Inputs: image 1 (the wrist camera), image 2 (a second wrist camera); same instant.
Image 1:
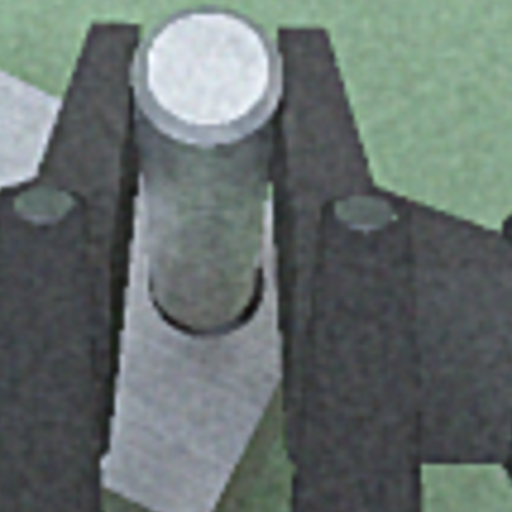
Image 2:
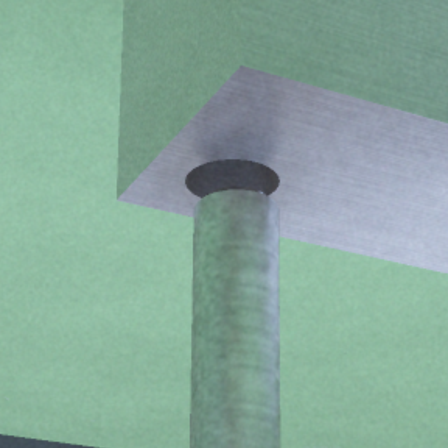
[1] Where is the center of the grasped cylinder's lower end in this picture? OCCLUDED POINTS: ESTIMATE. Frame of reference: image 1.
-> [202, 279]

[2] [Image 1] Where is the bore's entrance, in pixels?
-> [206, 283]

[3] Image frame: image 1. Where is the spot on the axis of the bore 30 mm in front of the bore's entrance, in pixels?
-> [210, 203]

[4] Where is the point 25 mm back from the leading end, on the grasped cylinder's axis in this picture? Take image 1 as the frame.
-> [203, 223]

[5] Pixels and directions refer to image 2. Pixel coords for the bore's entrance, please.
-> [232, 182]

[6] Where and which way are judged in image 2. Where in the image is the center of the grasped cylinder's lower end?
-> [236, 203]

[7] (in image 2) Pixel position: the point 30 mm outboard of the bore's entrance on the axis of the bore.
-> [230, 358]

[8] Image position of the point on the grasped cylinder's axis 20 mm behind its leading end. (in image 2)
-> [235, 317]

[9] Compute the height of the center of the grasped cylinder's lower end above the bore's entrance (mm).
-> 4

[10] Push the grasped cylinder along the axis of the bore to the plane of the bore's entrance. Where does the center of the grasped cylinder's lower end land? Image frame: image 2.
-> [236, 179]

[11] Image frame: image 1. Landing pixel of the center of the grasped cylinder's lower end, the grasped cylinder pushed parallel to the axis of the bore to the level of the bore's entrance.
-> [202, 289]

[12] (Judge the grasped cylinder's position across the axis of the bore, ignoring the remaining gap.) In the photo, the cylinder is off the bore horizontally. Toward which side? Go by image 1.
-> The left side

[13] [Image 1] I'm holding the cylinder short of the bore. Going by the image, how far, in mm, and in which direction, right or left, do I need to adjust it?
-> 1 mm, right

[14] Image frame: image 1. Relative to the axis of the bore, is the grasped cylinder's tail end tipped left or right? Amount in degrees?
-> 0°

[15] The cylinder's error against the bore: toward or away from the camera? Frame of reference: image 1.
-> Toward

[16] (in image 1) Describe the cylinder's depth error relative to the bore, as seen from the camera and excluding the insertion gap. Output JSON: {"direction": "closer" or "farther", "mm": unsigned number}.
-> {"direction": "closer", "mm": 1}

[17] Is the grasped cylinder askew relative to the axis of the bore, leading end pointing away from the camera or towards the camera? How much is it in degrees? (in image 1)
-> 3° away

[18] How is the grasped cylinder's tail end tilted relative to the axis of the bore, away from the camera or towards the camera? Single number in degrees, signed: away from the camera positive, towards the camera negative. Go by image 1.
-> -3

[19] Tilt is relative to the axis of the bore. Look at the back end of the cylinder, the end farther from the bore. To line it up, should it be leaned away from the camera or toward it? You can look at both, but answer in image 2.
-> Away

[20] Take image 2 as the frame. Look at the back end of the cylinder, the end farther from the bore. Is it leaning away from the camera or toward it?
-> Toward it
